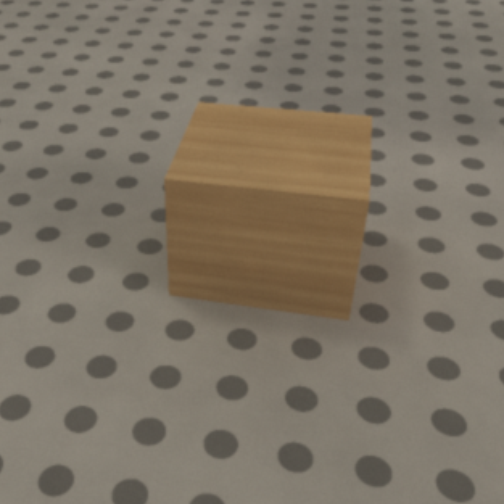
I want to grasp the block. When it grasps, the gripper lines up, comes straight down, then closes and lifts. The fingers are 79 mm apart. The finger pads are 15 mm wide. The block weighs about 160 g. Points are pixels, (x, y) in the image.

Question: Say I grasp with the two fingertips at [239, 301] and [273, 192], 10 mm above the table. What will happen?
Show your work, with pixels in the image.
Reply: Way in: clear.
The fingers overlap it by 48 mm from their tips.
Width at the pads: 63 mm
Once gripped, the pads press on it head-on.
Weight: about 160 g
Center of mass: [269, 206], 4 mm horizontally from the middle of where it's gripped
The pads can hold that.
Answer: It's held firmly, and lifts cleanly.
